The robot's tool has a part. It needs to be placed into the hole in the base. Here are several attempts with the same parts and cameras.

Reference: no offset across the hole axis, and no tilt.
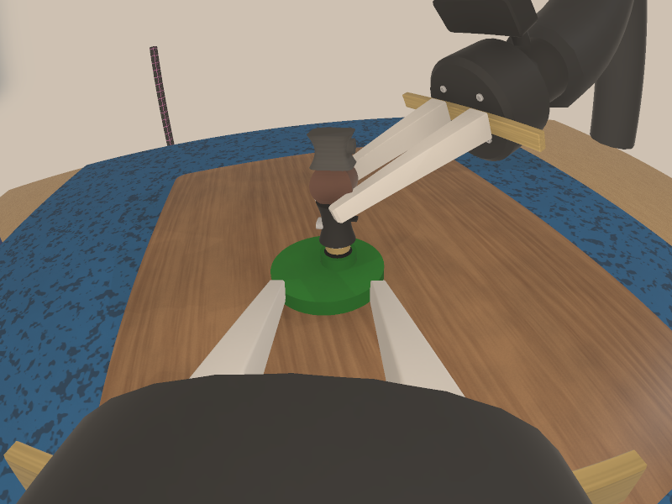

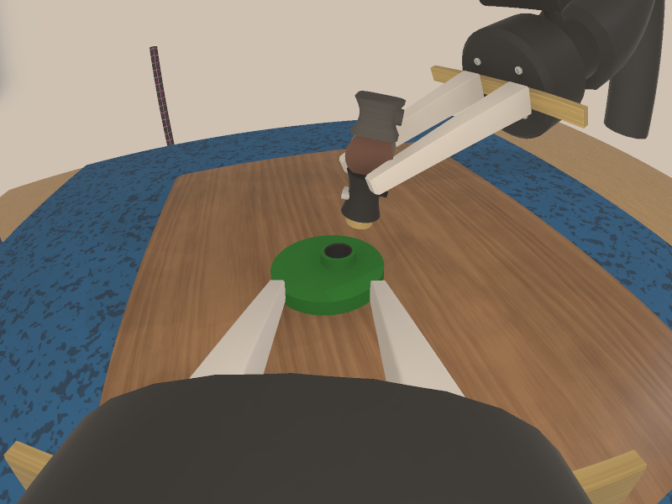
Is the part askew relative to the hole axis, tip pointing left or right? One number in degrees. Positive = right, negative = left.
-10
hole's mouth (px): x=338, y=250
